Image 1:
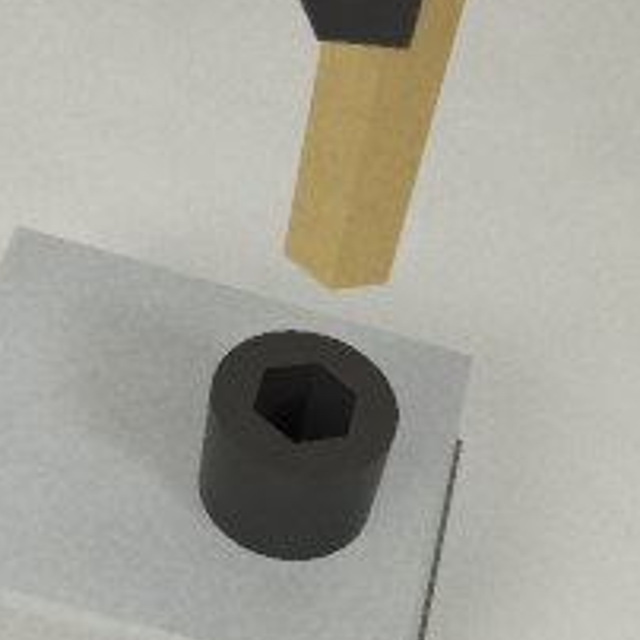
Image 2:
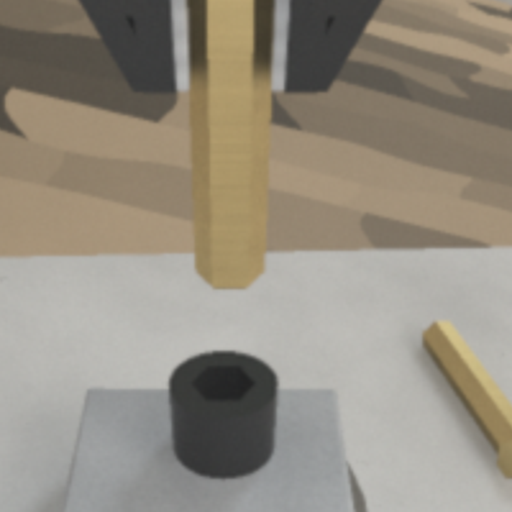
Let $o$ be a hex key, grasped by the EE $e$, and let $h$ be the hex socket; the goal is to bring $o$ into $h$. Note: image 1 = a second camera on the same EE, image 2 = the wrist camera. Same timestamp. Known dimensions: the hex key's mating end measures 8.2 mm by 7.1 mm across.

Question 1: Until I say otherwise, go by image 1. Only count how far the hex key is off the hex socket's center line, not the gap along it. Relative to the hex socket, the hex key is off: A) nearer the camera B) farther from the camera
A

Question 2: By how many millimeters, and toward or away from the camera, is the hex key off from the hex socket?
0.9 mm toward the camera.

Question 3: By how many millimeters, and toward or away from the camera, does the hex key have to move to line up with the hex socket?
0.9 mm away from the camera.
